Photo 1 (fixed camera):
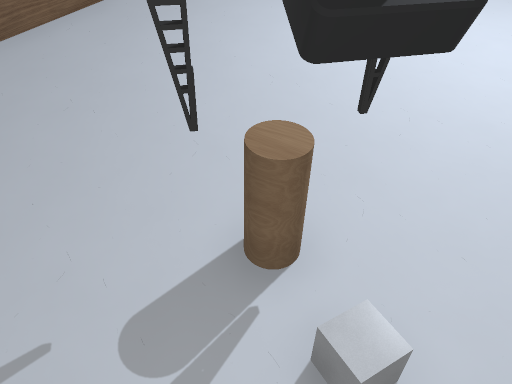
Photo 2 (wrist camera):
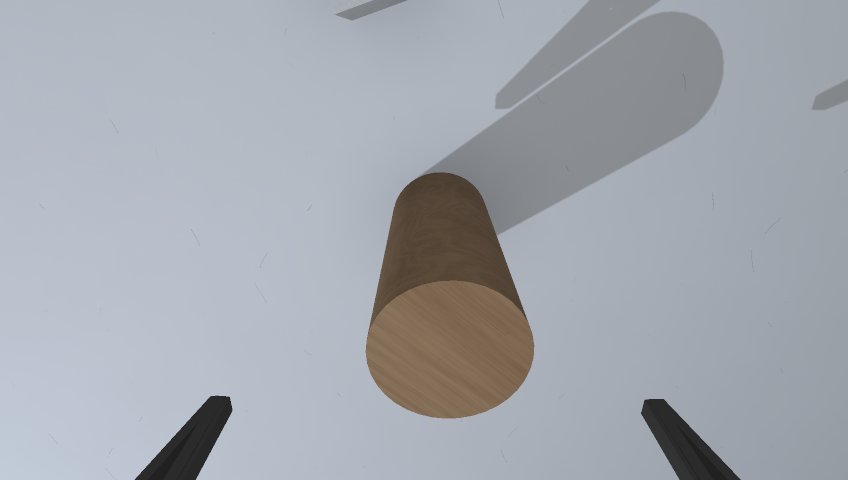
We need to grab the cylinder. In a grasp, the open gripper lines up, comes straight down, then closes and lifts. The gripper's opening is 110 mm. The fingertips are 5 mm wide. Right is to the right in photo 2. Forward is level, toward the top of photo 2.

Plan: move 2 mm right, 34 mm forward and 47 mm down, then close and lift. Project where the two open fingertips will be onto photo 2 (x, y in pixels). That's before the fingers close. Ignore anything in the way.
(278, 222) and (606, 224)

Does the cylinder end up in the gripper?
No
